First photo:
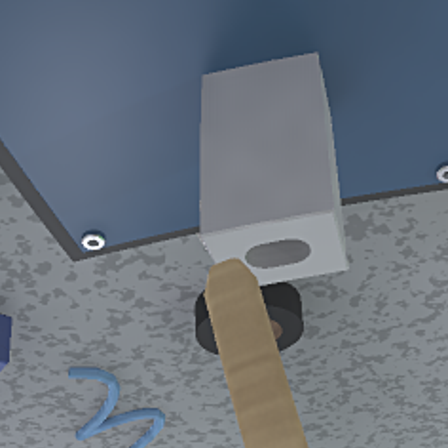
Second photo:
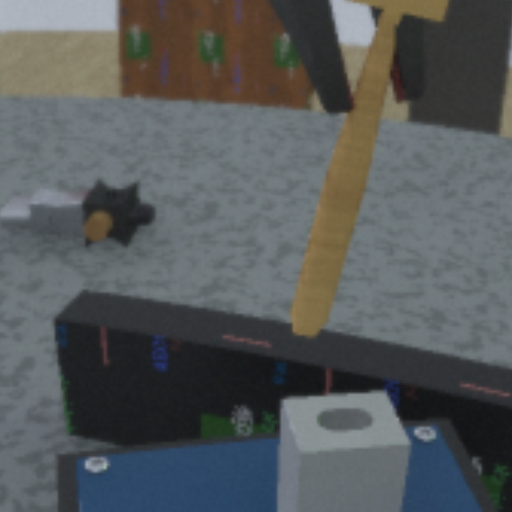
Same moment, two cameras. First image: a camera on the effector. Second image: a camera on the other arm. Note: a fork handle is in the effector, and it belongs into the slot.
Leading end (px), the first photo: (225, 265)
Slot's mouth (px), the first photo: (277, 254)
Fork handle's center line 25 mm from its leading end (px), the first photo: (266, 412)
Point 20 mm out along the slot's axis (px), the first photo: (286, 356)
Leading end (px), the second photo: (304, 332)
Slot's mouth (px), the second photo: (344, 419)
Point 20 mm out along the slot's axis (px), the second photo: (352, 335)
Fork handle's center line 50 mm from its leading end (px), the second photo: (365, 110)
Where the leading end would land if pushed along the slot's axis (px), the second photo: (302, 378)
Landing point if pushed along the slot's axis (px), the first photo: (223, 205)
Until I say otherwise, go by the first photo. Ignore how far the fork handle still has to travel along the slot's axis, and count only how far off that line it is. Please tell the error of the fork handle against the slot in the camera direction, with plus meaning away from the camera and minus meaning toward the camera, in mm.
-15 mm
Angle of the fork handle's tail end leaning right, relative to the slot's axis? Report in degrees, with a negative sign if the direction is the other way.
11
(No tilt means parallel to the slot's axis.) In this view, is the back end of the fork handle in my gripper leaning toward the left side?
No
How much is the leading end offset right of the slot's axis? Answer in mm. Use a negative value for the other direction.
-9
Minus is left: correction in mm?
9 mm
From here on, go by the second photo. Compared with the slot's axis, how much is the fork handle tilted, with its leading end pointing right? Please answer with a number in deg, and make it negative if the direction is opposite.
-10
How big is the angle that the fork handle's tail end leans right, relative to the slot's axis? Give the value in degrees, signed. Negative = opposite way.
10
